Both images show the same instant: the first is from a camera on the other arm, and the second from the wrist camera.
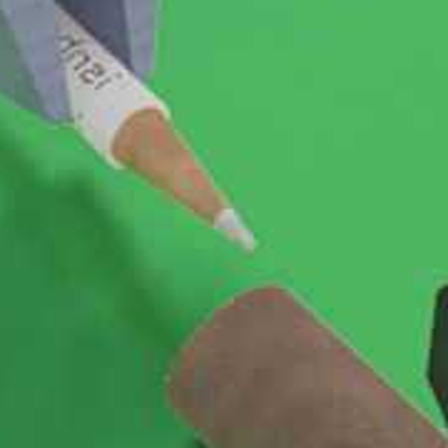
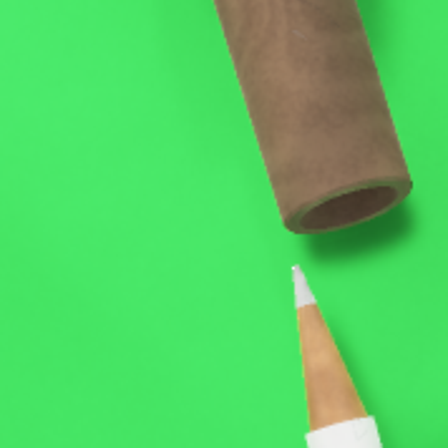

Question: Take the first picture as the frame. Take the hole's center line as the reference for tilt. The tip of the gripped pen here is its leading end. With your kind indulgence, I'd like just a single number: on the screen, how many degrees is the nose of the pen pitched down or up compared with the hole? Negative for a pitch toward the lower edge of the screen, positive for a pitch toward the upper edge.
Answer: -2°
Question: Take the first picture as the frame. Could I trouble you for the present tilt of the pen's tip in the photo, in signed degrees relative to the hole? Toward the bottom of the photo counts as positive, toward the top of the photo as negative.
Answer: +2°
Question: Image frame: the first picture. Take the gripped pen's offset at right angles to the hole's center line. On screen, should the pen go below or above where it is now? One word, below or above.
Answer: below
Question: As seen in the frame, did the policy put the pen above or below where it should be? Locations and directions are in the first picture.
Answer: Above
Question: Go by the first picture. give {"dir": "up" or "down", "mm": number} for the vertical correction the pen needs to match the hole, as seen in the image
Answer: {"dir": "down", "mm": 11}
